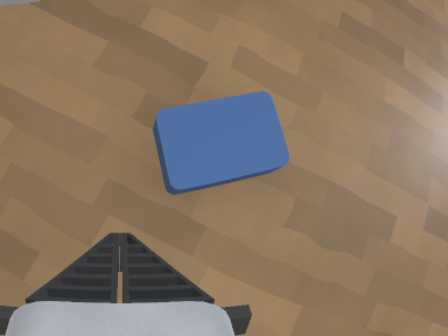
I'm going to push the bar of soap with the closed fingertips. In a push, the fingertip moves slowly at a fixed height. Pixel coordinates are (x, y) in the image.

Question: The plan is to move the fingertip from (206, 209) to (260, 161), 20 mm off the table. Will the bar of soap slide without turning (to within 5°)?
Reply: No.
